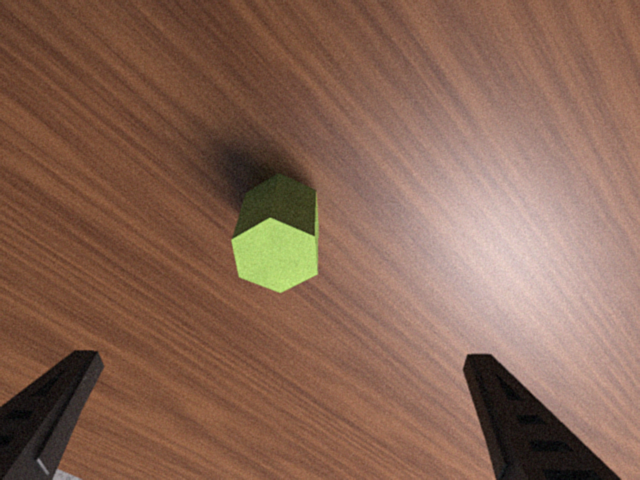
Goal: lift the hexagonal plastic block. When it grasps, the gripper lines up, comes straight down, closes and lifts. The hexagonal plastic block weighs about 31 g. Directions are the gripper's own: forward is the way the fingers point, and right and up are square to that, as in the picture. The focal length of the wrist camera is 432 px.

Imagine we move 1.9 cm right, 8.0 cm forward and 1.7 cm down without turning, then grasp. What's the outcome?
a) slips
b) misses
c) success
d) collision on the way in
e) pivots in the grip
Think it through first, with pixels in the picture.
Open fingertips: (236, 236) and (452, 238)
Their height above the table: 2.2 cm
Way in: clear.
The fingers overlap it by 1.6 cm from their tips.
Width at the pads: 3.1 cm
Once gripped, the pads press on it head-on.
Weight: about 31 g
Center of mass: (279, 231), 0.1 cm horizontally from the middle of where it's gripped
The pads can hold that.
Answer: c
